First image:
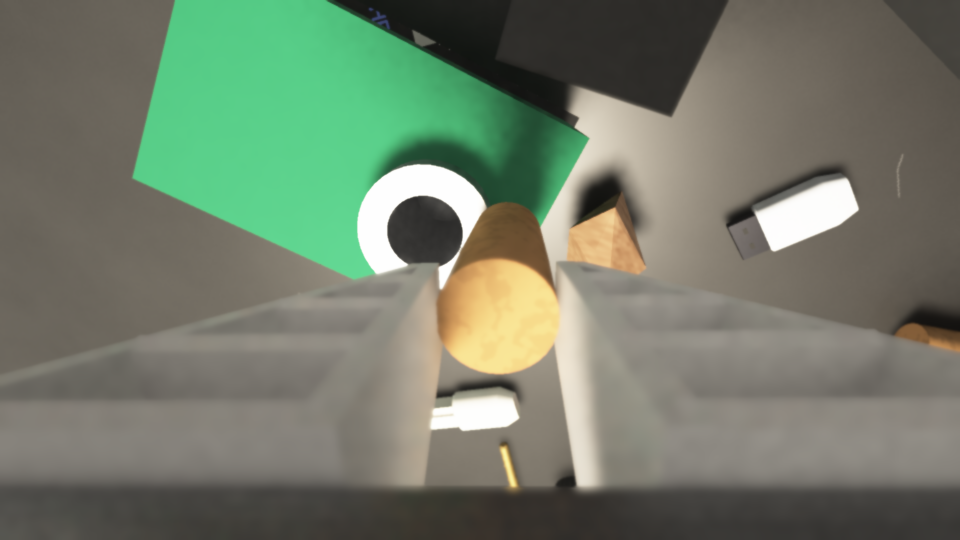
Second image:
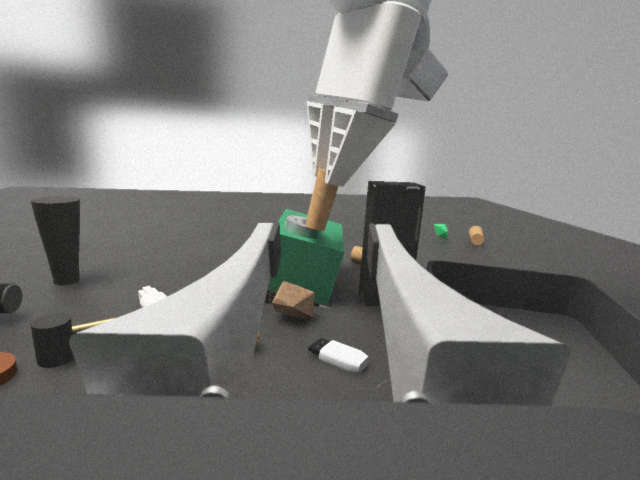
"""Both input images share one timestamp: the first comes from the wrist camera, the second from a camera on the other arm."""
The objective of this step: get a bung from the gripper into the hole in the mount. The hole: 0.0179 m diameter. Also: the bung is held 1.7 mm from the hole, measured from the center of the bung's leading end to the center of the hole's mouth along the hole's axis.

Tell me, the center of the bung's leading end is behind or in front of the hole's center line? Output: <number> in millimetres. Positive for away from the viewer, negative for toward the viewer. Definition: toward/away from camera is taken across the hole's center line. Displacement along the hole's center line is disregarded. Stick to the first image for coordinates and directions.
-4.7
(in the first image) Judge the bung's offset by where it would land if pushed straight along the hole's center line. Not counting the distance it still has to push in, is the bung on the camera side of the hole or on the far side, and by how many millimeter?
On the camera side, 4.7 mm.
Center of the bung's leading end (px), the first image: (507, 235)
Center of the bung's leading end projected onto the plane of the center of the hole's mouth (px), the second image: (314, 229)
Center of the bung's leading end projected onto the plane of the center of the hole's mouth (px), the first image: (507, 233)
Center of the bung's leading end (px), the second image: (315, 227)
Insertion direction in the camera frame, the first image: [0.04, -0.35, 0.94]
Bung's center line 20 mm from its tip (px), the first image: (503, 264)
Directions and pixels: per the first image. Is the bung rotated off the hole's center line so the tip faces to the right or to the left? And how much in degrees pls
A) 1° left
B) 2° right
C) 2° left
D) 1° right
B
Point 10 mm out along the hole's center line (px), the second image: (308, 210)
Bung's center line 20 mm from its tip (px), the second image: (321, 202)
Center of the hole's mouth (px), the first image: (424, 233)
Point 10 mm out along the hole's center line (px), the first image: (418, 246)
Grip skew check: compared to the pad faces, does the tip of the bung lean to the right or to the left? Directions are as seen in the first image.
Right
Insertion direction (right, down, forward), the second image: [-0.27, 0.92, 0.27]
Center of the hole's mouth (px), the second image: (305, 221)
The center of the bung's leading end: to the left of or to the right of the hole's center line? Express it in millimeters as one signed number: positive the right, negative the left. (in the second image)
8.6
